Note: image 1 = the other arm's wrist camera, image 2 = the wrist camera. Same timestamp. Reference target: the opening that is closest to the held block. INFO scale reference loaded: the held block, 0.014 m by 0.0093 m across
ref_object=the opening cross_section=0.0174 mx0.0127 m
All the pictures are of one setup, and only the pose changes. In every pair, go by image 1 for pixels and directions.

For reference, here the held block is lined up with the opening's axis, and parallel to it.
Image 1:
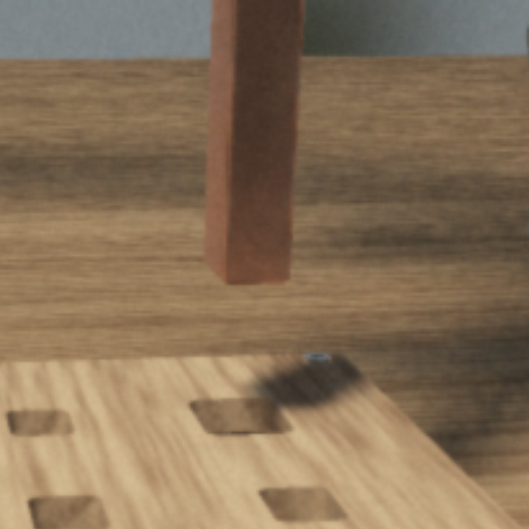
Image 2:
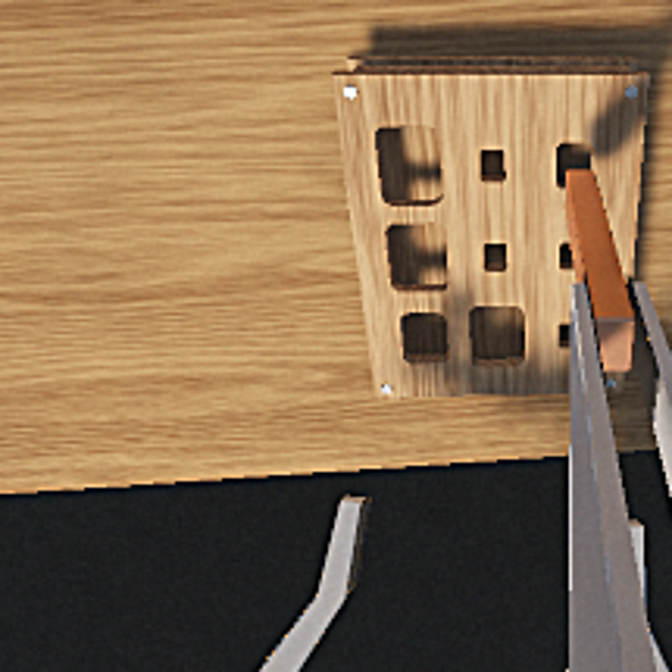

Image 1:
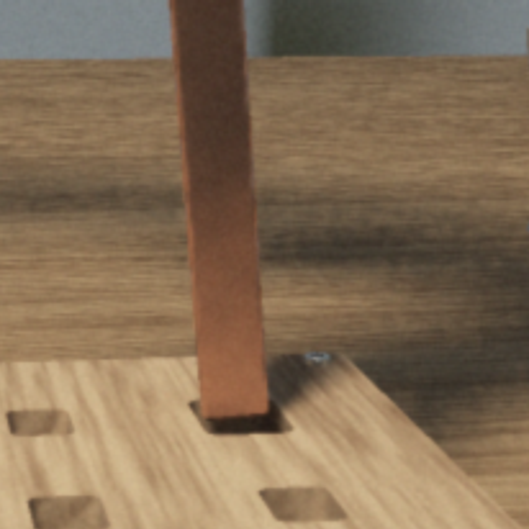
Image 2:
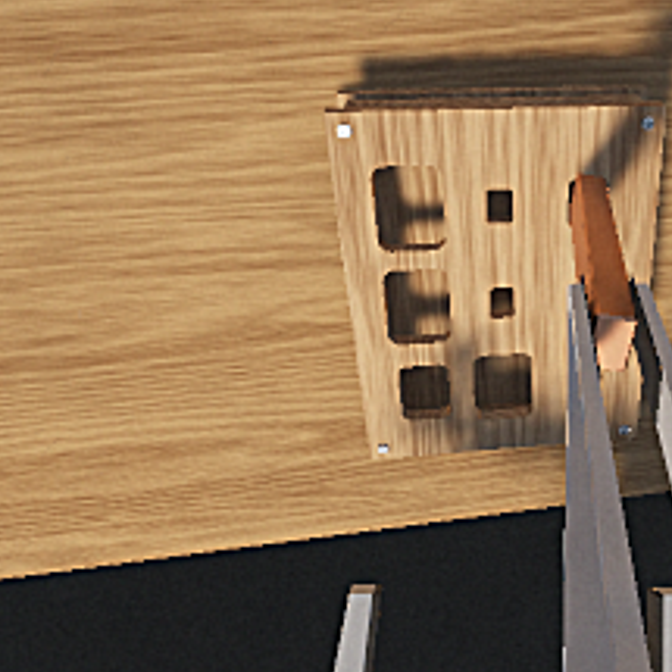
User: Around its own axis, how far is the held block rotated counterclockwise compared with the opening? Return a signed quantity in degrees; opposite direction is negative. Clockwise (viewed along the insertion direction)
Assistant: -9
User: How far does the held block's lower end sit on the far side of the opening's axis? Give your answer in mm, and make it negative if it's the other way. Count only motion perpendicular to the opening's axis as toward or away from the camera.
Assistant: 3.2

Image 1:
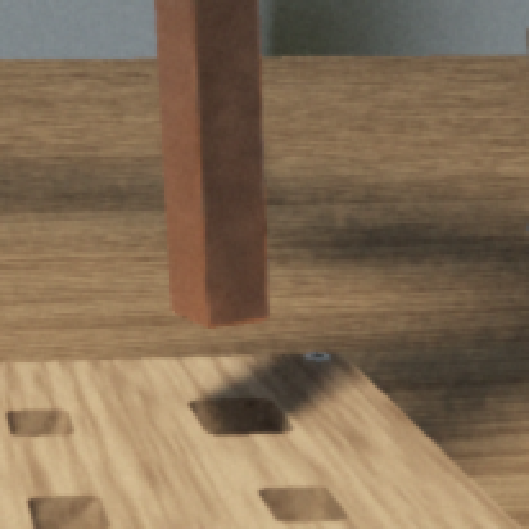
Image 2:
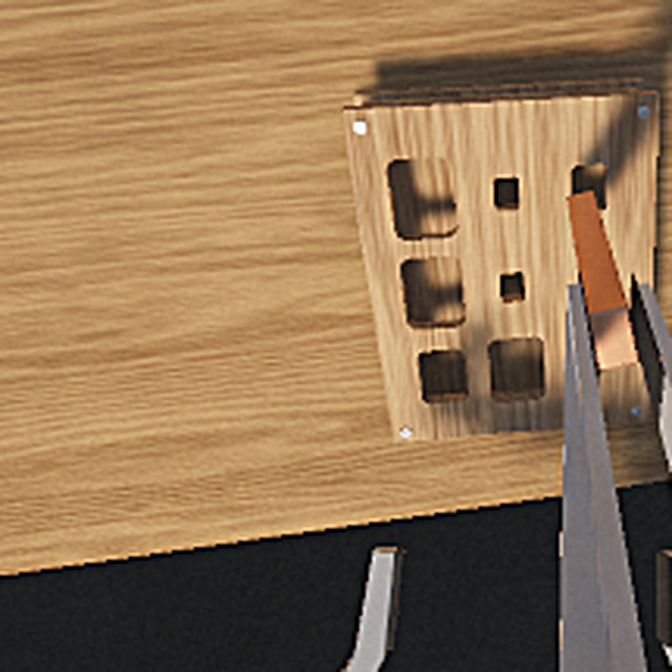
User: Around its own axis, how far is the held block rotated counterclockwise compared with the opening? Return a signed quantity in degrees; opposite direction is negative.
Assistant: 11
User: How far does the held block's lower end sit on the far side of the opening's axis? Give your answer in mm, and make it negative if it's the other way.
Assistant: -3.1

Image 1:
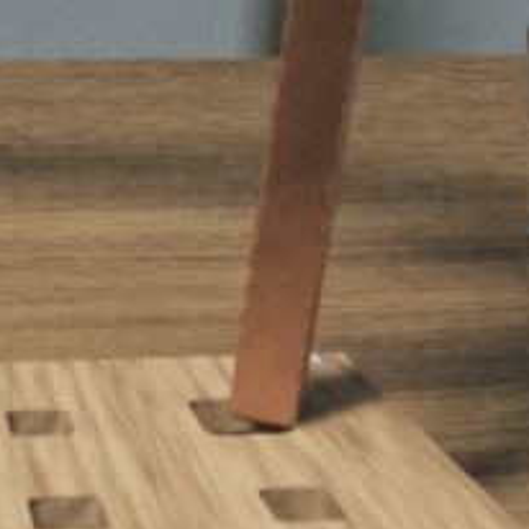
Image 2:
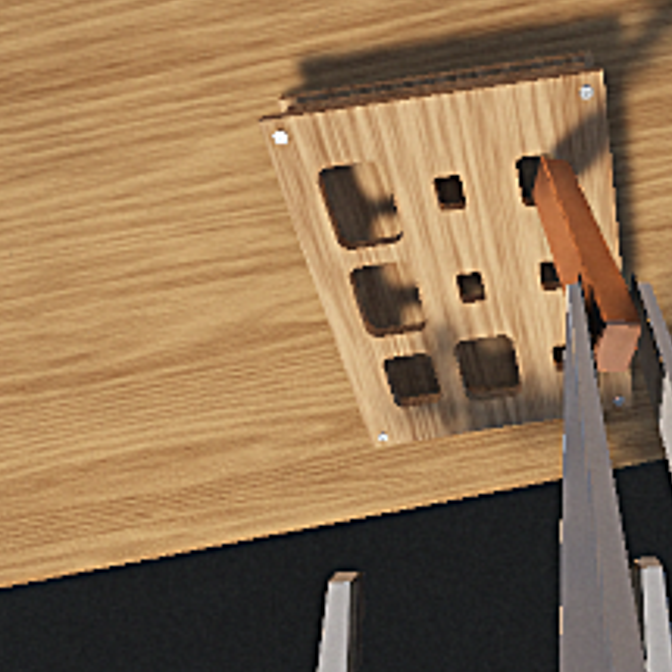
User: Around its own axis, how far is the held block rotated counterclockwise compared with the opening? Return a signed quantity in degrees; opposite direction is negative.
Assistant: -20
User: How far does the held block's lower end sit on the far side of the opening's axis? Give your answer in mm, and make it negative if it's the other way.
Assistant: 1.3

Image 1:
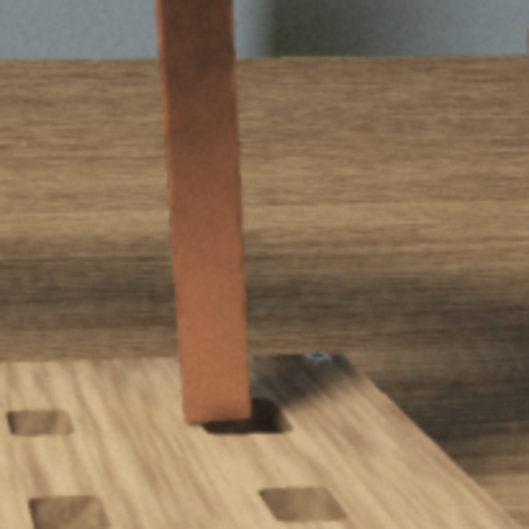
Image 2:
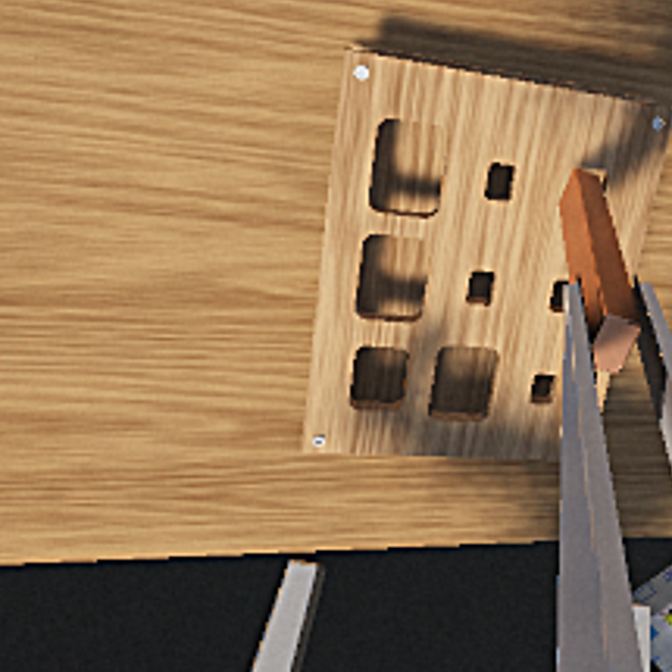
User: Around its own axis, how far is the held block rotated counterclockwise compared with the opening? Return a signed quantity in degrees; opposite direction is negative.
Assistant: -9
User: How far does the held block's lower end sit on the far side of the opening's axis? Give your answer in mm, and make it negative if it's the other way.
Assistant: 0.9

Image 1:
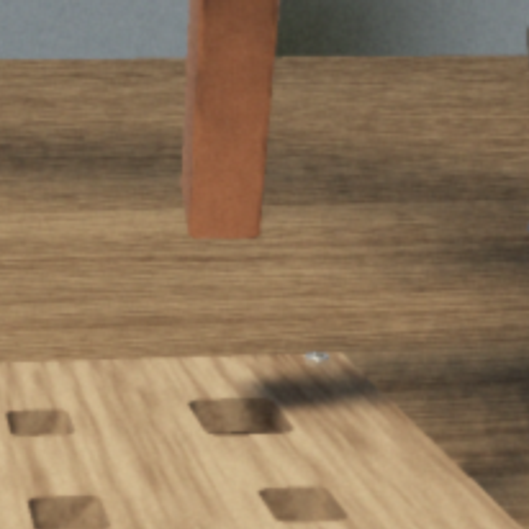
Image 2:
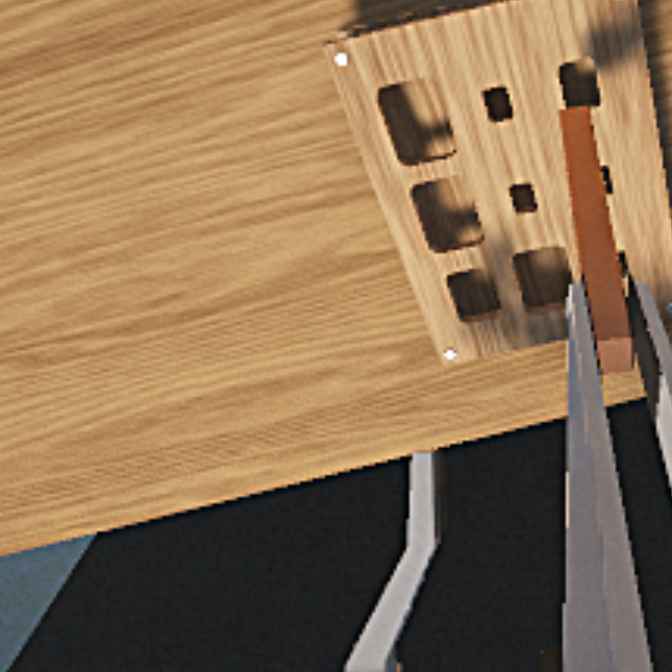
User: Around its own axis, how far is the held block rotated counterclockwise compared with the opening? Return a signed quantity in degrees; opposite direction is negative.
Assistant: -5
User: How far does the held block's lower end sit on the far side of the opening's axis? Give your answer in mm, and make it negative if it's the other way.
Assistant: -3.8
